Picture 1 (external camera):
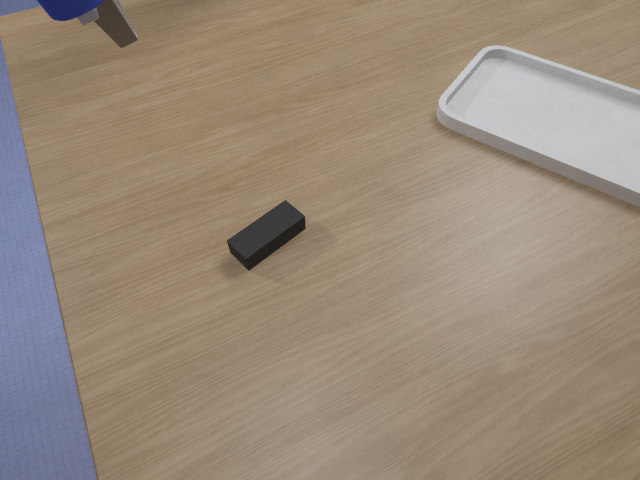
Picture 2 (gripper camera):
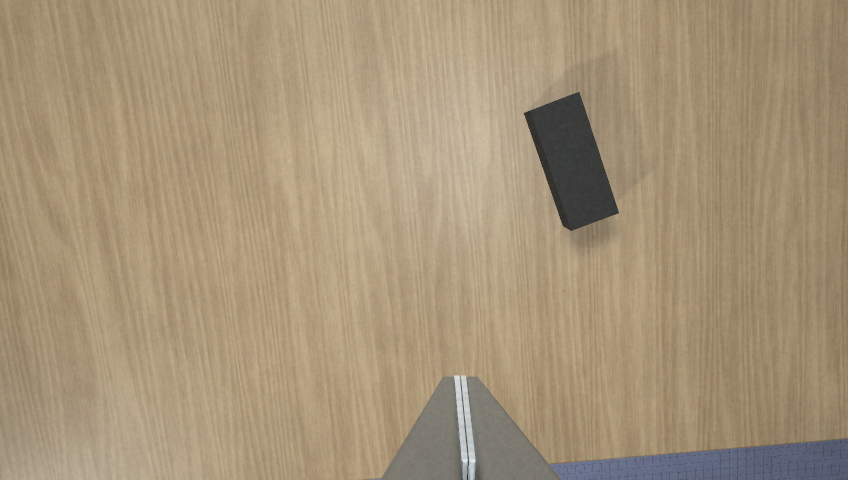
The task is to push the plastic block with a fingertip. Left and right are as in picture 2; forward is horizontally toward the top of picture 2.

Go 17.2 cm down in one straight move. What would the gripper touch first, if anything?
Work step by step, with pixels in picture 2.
Path of the gripper's tip: [459, 394] to [438, 258]
Height above the table: 15.7 cm to -1.5 cm
After 15.6 cm, a finger hits the table at [441, 274].
Answer: The table
